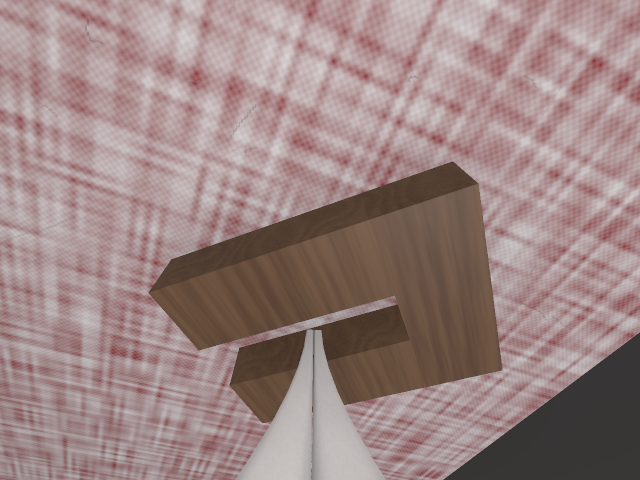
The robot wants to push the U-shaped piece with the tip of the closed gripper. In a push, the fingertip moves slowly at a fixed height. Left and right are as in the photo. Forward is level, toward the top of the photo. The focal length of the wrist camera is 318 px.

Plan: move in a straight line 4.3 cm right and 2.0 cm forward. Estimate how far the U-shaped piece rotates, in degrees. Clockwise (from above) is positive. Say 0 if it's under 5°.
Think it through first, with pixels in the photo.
The push goes from (313, 336) to (444, 294).
In the photo, it goes mostly right.
The center of mass is at (349, 313). Projected to the push's height, it's at (350, 322).
The push's line passes through the center of mass.
Pushing right, through the center of mass, slides it with almost no turn.
Answer: 0

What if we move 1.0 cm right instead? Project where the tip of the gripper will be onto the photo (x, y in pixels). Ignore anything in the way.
(342, 336)

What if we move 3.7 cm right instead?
(417, 335)

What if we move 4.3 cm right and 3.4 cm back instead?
(417, 393)
